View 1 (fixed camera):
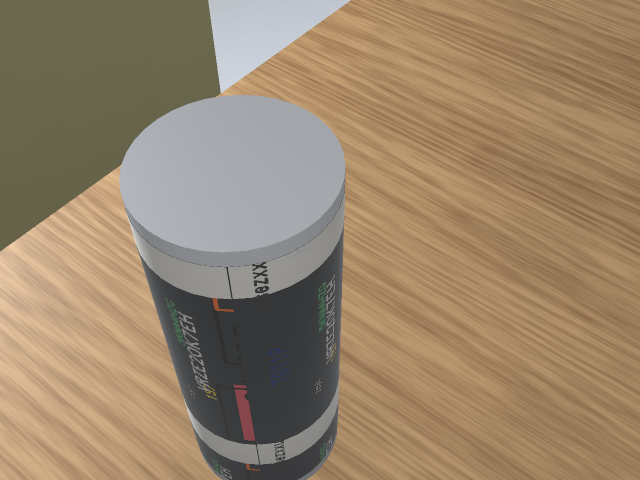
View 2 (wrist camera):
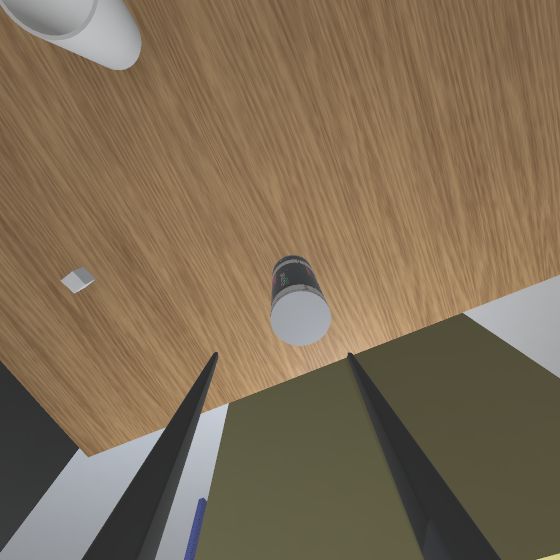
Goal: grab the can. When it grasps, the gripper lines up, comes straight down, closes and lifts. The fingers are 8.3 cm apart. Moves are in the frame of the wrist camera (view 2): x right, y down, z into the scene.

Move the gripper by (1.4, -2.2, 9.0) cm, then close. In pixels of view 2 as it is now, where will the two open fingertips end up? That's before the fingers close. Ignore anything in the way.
(253, 307) and (339, 307)

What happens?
It's held firmly, and lifts cleanly.

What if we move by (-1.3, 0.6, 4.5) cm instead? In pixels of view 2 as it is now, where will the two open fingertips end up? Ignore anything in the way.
(214, 347) and (317, 347)

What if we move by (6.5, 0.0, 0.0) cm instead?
(319, 354) and (447, 355)

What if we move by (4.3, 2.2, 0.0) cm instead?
(285, 389) and (413, 388)
